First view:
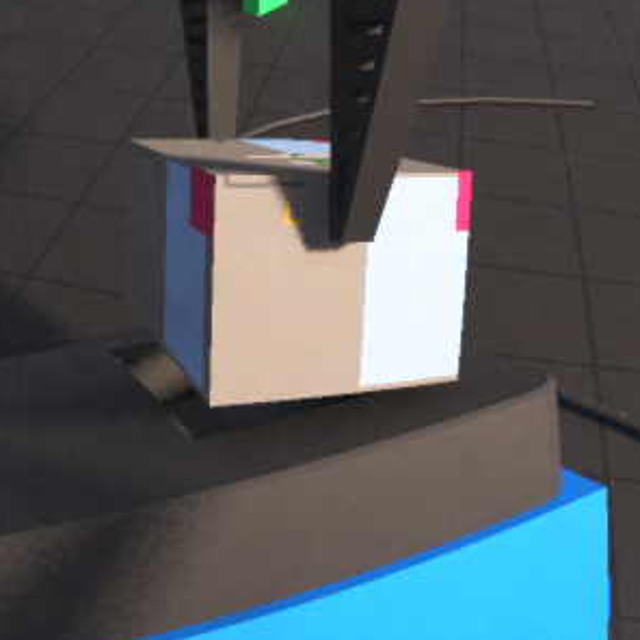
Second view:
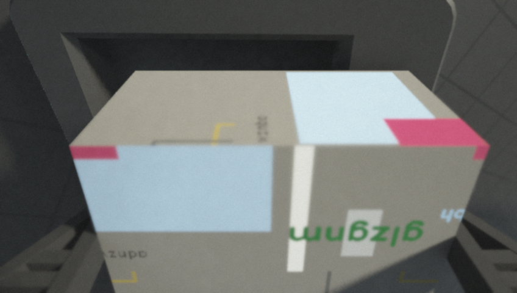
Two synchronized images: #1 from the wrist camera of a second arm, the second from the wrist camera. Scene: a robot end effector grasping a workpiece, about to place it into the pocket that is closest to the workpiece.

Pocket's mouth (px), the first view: [257, 361]
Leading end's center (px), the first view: [270, 337]
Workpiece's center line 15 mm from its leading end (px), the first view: [273, 238]
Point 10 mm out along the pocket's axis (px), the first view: [249, 302]
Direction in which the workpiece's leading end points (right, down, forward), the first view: [-0.03, 1.00, 0.04]
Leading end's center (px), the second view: [270, 147]
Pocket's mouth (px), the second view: [212, 118]
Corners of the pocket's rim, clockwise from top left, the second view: [72, 42], [341, 44], [325, 179], [121, 170]
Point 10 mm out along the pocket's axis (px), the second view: [203, 146]
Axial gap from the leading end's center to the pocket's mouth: 7 mm
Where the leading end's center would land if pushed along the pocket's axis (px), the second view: [272, 127]
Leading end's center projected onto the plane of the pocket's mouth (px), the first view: [276, 383]
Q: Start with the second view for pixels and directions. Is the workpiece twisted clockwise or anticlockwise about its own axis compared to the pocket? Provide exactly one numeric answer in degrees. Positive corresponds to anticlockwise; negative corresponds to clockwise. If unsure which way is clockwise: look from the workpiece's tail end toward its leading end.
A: -1
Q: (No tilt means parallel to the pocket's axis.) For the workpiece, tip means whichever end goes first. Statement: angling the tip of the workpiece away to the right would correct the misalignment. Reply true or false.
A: true
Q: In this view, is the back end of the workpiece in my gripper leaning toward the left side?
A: No
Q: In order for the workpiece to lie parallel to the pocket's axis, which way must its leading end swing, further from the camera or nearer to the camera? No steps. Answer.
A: Nearer
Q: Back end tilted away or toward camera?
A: toward
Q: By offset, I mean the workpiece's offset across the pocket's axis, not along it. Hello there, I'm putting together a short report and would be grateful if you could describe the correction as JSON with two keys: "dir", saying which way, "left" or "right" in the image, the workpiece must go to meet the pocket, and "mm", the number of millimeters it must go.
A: {"dir": "left", "mm": 14}
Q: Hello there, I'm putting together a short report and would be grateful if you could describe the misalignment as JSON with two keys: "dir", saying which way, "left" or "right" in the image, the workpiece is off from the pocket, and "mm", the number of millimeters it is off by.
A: {"dir": "right", "mm": 14}
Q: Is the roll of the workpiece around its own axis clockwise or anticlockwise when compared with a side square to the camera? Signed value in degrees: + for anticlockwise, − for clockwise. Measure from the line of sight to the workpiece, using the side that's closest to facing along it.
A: -4
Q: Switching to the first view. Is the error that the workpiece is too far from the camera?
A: No
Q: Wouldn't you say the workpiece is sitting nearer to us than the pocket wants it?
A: Yes
